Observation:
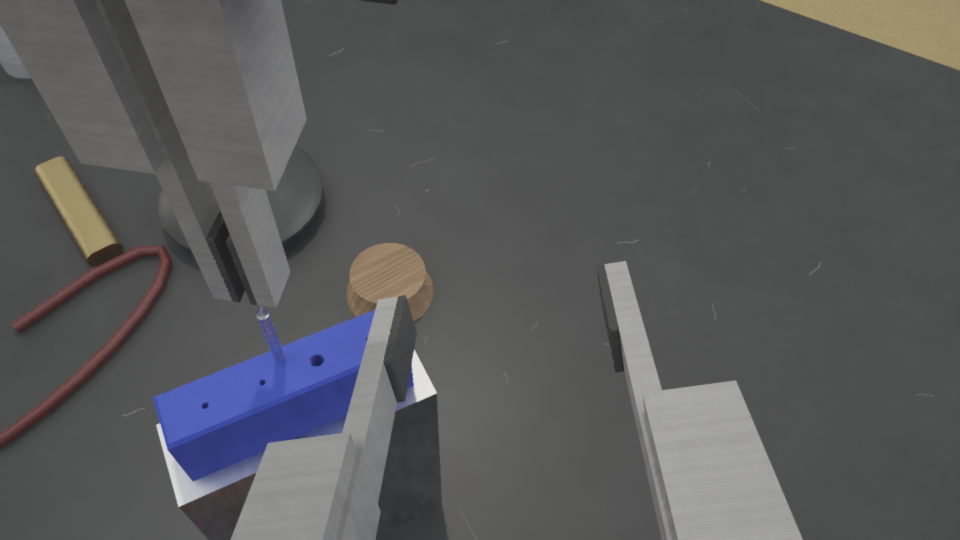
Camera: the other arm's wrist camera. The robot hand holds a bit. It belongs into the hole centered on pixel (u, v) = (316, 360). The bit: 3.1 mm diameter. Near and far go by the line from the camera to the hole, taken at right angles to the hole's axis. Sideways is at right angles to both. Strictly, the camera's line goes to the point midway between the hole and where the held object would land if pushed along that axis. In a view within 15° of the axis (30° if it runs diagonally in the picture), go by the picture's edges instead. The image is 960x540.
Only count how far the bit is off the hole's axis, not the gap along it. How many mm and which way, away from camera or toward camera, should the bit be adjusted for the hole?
4 mm toward the camera.
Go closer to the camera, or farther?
Closer.
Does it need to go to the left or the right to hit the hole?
right
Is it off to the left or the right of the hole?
left
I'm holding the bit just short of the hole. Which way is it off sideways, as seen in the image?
Left.
